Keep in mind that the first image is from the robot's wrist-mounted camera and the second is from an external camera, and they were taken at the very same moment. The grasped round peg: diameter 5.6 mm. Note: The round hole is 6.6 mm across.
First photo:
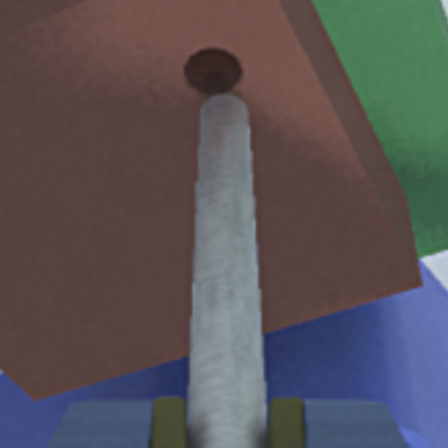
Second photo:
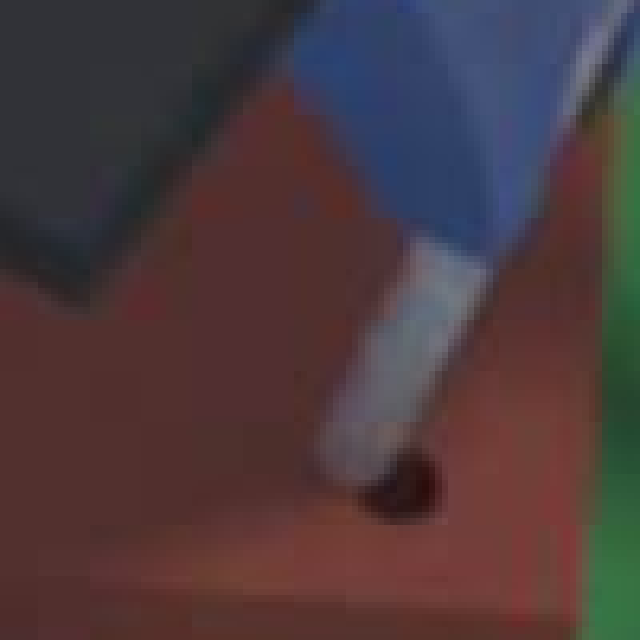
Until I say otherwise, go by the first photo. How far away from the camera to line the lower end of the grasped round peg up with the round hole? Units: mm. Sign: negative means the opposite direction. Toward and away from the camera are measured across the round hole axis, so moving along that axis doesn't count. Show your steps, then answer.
The first photo: tip at [224, 114], round hole at [212, 73]
The second photo: tip at [351, 456], round hole at [399, 484]
Let g be the gap along the axis, d the offset away from the first photo's camera, and s the offset to the right in the first photo
s ≈ 1.4 mm
In the first photo it looks 4.5 mm out along the axis: 0.59 g + 0.81 d - 0.01 s = 4.5
In the second photo it looks -3.7 mm across the axis (right is positive): -0.86 d - 0.51 s = -3.7
Solving: g = 2.9 mm, d = 3.5 mm
Answer: -3.5
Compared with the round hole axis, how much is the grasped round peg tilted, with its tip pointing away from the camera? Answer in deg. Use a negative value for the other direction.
14
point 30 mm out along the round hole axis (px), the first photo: [209, 267]
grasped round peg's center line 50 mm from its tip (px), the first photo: [227, 408]
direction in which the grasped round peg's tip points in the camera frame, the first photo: [-0.01, -0.54, 0.84]
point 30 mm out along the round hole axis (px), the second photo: [403, 262]
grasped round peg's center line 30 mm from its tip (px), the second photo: [438, 283]
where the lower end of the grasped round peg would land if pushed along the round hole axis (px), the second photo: [351, 476]
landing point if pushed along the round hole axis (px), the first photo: [224, 97]
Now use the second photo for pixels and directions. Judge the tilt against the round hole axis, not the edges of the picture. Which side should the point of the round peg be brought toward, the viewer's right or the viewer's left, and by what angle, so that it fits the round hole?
The viewer's right, 12°
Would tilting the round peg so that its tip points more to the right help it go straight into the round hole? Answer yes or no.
yes
